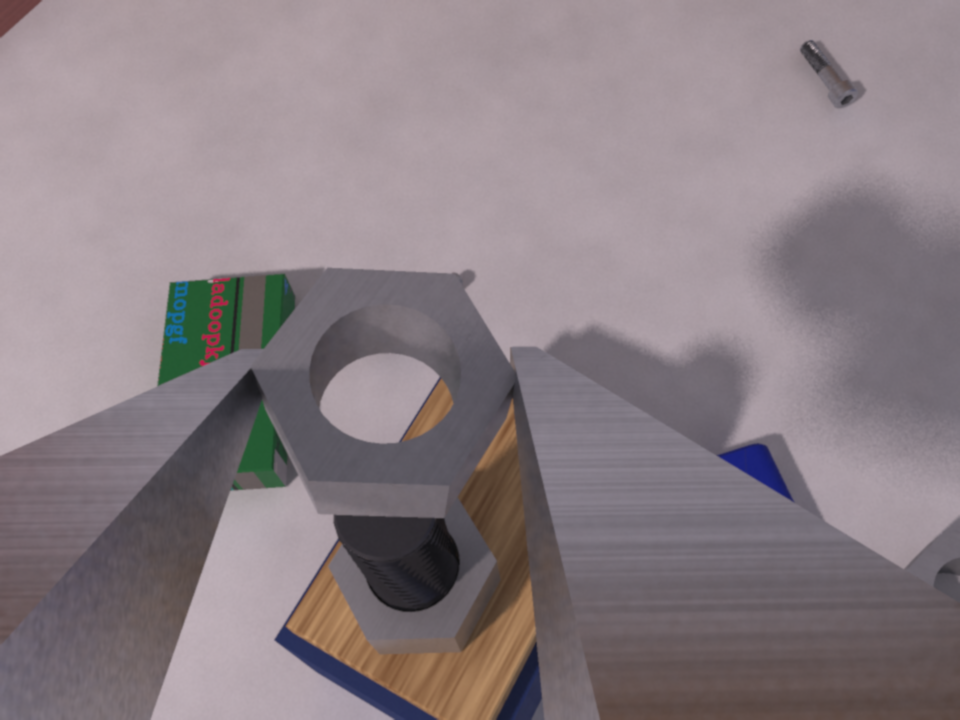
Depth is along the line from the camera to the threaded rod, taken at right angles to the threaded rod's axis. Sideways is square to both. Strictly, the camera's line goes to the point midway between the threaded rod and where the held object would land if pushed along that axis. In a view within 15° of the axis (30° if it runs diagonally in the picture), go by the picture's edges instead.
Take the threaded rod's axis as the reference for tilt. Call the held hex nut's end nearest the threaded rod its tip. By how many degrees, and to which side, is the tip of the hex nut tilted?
6° to the left
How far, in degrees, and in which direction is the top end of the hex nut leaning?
6° to the right
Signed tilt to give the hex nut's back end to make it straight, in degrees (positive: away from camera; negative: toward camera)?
+6°
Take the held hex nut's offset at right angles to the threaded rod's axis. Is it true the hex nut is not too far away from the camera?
No
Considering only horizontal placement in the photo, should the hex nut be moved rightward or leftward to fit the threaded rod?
It should be moved leftward.
